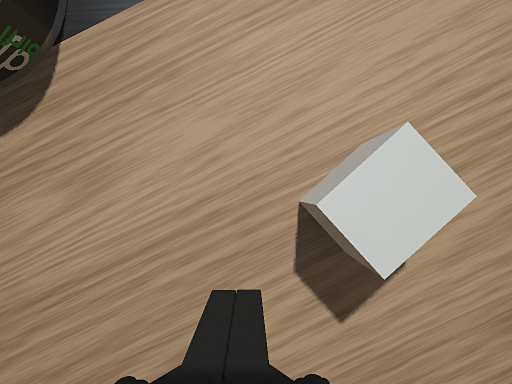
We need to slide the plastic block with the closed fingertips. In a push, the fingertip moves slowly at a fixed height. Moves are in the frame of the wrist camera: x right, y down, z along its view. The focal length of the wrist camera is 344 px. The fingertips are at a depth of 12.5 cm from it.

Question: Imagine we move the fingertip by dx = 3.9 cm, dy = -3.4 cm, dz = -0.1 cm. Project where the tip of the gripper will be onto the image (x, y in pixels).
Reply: (344, 217)

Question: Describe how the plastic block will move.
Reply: It slides along with almost no turn.
